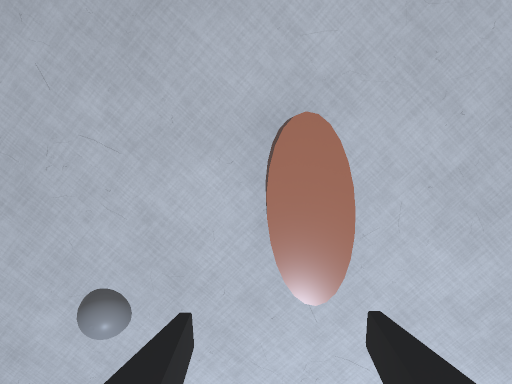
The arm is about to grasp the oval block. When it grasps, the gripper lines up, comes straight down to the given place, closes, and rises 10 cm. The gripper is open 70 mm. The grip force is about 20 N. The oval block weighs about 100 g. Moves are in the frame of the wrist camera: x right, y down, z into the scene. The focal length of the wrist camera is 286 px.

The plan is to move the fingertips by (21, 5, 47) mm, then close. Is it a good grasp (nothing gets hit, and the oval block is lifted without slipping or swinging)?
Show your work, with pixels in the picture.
Open fingertips: (247, 297) and (371, 296)
Their height above the table: 22 mm
Way in: clear.
The fingers overlap it by 13 mm from their tips.
They meet a corner or a slope.
That's too steep for friction to hold.
Answer: No

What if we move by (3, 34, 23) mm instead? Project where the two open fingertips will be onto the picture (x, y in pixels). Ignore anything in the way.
(210, 375) and (354, 375)

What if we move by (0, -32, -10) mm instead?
(186, 257) and (377, 254)
